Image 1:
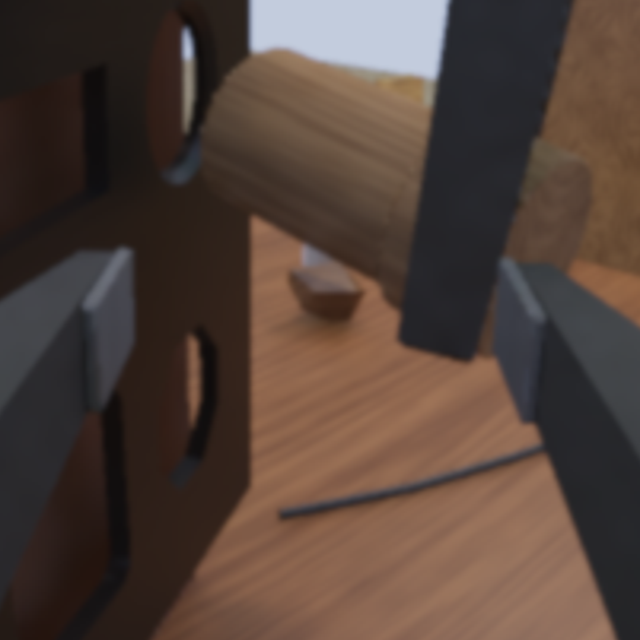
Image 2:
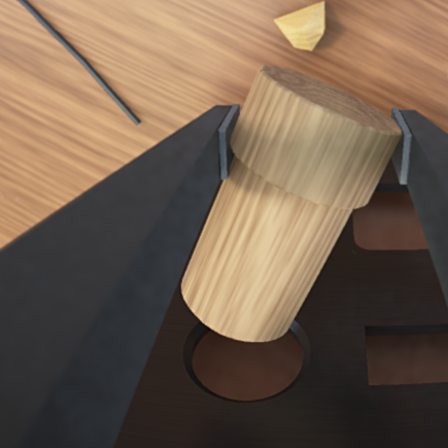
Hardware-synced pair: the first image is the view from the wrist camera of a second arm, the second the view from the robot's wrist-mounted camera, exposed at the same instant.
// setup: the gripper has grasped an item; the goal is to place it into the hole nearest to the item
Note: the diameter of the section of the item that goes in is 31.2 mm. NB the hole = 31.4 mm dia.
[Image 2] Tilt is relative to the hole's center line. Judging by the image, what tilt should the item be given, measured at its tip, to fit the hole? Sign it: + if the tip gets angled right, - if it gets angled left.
24.8°
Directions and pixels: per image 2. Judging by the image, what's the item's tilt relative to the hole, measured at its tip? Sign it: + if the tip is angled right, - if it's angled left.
-24.8°
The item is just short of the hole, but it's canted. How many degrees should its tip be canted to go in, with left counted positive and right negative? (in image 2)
-24.8°
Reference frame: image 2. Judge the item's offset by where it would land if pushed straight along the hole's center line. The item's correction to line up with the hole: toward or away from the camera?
Toward
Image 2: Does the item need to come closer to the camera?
Yes.
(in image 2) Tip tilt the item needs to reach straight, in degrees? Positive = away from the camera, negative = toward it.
+8.3°
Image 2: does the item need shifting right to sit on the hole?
yes
